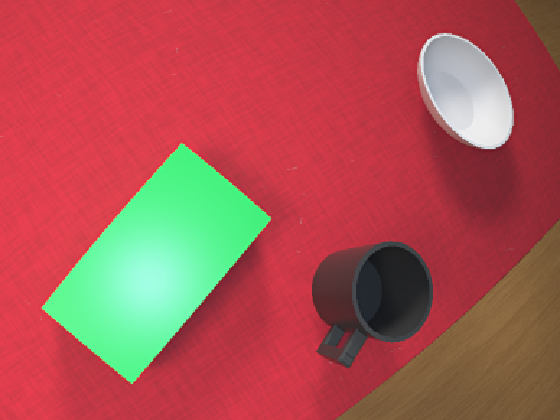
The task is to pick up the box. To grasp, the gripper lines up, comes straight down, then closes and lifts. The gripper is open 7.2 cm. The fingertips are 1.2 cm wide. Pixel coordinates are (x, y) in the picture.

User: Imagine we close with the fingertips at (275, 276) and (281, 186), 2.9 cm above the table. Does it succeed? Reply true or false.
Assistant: false
